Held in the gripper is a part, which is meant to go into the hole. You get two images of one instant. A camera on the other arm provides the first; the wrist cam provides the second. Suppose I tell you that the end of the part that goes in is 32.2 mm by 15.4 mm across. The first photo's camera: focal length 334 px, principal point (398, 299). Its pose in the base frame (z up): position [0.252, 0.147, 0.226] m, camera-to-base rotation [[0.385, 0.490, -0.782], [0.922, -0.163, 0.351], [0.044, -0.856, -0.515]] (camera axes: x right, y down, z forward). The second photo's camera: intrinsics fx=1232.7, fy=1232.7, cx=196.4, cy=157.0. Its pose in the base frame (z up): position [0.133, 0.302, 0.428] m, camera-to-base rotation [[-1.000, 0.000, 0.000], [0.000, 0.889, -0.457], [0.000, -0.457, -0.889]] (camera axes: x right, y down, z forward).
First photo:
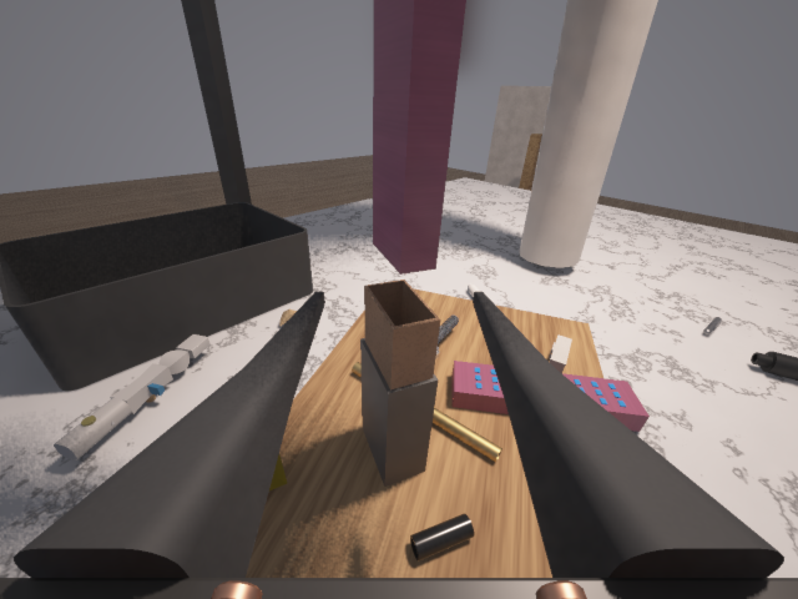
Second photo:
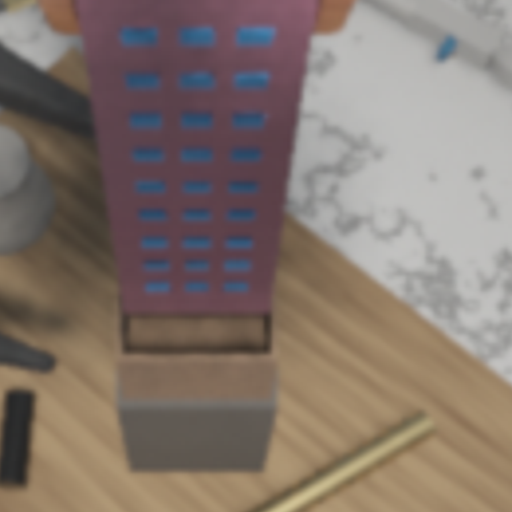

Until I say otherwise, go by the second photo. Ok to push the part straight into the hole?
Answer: Yes. It's lined up and straight, so slide it straight in.
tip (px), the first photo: (402, 255)
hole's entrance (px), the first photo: (399, 300)
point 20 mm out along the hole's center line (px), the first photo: (401, 260)
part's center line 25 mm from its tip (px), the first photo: (405, 195)
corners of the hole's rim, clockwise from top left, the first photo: (367, 285), (403, 280), (436, 317), (395, 326)
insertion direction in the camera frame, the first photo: [-0.04, 0.86, 0.51]
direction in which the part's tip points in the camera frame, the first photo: [-0.04, 0.86, 0.51]
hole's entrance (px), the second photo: (196, 315)
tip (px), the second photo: (196, 281)
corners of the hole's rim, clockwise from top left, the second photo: (123, 279), (270, 279), (272, 353), (121, 353)
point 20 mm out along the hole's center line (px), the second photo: (196, 285)
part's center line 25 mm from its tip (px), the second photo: (196, 236)
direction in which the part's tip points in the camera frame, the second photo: [0.00, 0.46, 0.89]
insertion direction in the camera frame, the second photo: [0.00, 0.46, 0.89]
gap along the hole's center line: 22.3 mm
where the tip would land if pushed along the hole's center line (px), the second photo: (196, 315)
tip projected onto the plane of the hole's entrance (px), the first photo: (399, 300)
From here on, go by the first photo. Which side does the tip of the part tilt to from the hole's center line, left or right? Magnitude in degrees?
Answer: 0.0°
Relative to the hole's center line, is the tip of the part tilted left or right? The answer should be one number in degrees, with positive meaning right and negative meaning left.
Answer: 0.0
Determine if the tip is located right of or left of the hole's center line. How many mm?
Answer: 0.0 mm
